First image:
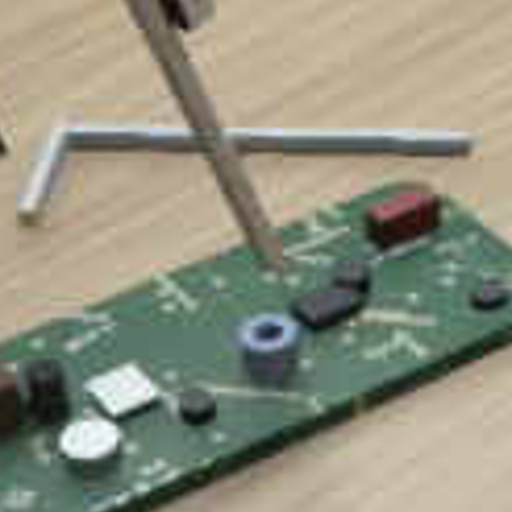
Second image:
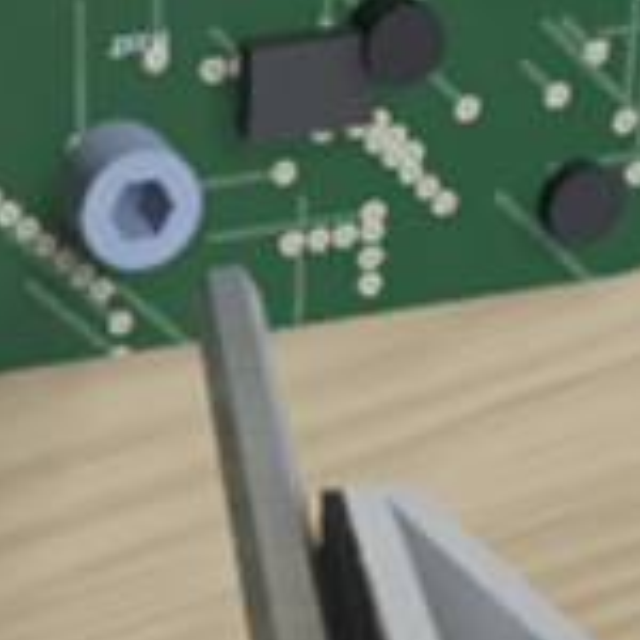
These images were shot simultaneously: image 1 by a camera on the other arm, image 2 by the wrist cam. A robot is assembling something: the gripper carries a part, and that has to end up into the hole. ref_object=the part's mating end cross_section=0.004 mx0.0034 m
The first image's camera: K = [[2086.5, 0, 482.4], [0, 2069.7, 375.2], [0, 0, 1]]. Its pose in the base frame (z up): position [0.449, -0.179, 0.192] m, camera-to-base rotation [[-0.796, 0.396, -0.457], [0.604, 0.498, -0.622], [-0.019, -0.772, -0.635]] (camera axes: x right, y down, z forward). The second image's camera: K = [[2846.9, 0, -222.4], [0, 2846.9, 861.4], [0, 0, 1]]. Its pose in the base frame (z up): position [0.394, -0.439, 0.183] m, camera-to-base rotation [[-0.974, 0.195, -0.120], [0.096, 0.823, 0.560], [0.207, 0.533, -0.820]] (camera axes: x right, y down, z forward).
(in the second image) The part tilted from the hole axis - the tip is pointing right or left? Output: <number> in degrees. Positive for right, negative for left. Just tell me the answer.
16

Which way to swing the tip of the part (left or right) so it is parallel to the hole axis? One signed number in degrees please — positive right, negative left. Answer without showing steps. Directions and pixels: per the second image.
-16

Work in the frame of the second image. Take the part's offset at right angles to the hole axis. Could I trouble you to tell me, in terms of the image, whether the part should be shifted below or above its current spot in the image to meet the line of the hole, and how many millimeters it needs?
Above, 1.2 mm

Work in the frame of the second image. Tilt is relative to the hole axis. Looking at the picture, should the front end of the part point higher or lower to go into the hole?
higher

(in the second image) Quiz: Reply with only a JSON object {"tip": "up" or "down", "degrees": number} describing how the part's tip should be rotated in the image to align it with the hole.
{"tip": "up", "degrees": 3}

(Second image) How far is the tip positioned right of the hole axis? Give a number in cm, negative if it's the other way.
0.15

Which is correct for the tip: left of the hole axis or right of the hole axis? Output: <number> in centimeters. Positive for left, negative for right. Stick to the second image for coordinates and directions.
-0.15
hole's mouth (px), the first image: (267, 332)
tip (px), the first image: (275, 265)
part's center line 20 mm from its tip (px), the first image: (217, 150)
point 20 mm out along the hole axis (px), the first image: (254, 209)
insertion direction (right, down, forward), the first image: [0.02, 0.77, 0.64]
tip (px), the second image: (224, 294)
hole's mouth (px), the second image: (142, 210)
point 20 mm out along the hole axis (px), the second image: (253, 333)
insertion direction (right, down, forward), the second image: [-0.21, -0.53, 0.82]
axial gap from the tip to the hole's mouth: 1.13 cm
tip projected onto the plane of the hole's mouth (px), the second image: (163, 227)
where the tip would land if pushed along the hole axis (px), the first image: (282, 333)

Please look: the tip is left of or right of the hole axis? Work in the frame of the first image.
right
